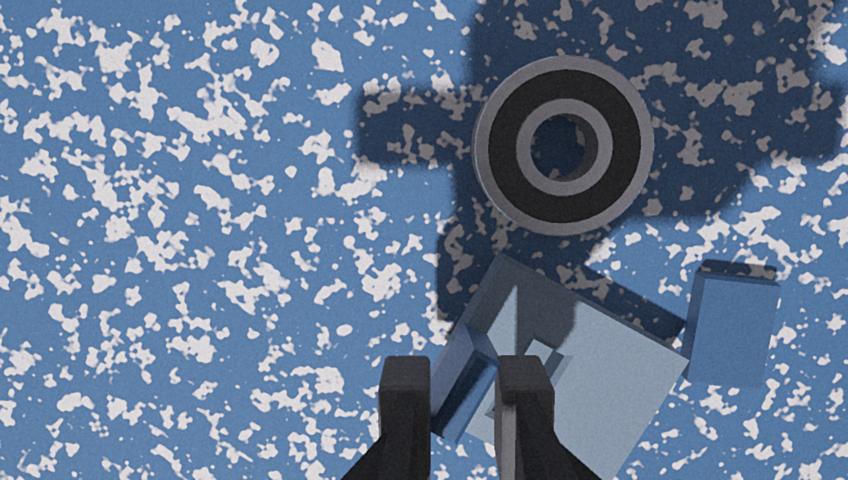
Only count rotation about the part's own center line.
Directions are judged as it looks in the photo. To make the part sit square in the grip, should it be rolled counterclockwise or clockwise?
counterclockwise
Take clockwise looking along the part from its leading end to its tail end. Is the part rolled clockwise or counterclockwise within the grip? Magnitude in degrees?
counterclockwise, 30°
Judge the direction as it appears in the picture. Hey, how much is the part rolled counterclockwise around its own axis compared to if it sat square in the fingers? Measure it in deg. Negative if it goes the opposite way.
-30
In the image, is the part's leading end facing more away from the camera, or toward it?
away
